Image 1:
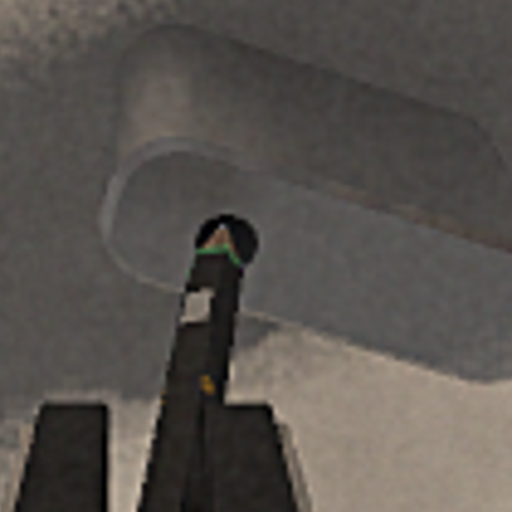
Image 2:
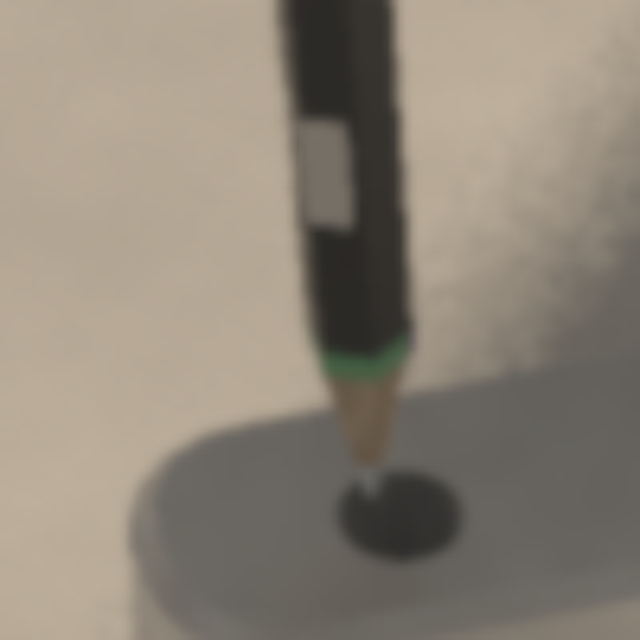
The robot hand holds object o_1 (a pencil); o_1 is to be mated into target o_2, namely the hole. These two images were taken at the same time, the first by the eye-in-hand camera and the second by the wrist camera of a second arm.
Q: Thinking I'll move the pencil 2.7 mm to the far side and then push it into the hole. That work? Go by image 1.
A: No. Tilt the pencil's tail end 6 deg right, pivoting on its leading end. Then make that move, and push it straight in.
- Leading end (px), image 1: [223, 226]
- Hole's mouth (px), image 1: [226, 244]
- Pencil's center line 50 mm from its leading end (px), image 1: [191, 408]
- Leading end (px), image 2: [372, 492]
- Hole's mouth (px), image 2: [400, 515]
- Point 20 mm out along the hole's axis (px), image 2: [415, 284]
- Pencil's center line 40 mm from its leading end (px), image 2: [335, 21]
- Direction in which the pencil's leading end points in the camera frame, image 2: [0.11, 0.51, 0.85]
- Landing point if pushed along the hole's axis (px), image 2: [372, 494]
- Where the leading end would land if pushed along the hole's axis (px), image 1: [223, 226]
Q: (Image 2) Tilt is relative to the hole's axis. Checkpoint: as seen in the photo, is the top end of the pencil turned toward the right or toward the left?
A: left
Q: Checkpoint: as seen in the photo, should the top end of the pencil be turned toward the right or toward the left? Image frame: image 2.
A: right
